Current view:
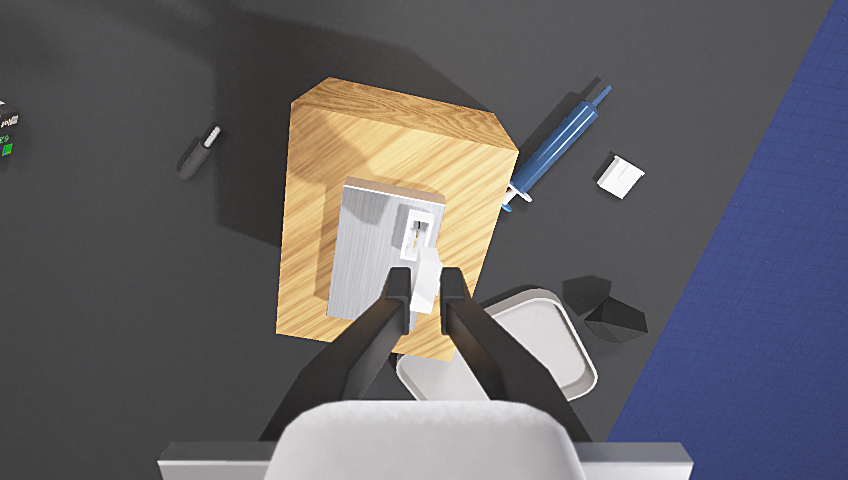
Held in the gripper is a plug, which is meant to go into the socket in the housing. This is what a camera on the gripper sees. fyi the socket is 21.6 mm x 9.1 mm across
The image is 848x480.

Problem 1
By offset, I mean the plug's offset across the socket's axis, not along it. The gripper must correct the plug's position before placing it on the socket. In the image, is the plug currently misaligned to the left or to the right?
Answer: To the right
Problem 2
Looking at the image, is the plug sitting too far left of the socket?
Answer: No
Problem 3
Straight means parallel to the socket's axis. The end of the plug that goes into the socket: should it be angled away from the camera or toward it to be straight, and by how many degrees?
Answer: Toward the camera, 12°
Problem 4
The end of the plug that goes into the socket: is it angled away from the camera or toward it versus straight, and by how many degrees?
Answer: Away from the camera, 12°
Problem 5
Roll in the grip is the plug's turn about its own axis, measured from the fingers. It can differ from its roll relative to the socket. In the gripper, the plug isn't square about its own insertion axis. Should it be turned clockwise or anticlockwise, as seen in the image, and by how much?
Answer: anticlockwise, 12°
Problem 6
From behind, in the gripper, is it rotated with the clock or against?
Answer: with
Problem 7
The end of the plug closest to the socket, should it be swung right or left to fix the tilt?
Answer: It should be swung right.
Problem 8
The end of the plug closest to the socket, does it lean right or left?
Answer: It leans left.
